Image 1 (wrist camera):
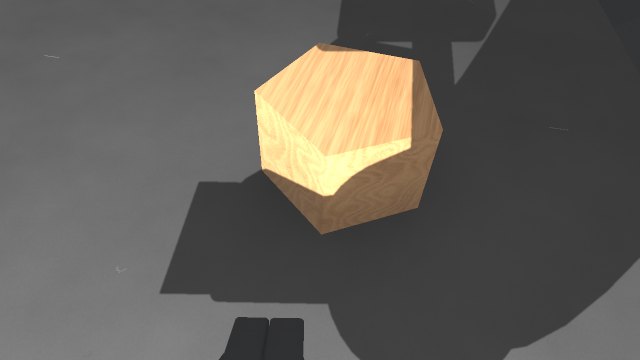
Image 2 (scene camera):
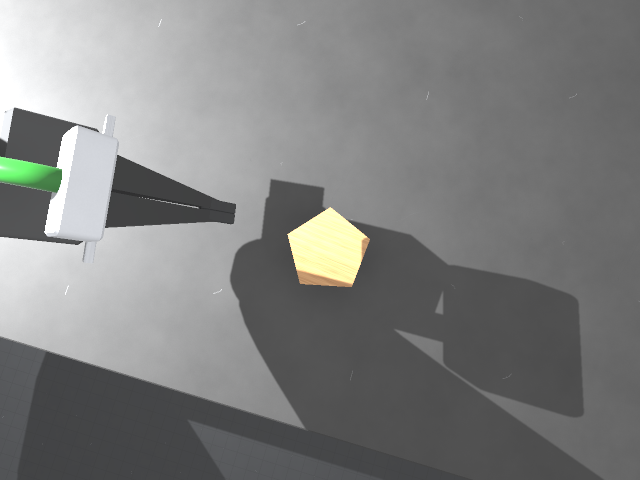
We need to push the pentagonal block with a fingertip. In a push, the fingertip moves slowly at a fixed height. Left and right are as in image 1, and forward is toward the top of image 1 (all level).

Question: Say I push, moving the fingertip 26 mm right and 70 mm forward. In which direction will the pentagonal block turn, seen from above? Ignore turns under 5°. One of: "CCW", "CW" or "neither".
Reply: neither

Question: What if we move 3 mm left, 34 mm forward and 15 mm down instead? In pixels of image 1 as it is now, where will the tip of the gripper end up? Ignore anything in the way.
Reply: [270, 253]

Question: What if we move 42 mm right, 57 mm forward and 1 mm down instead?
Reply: [397, 179]

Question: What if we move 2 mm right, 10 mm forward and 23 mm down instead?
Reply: [283, 331]
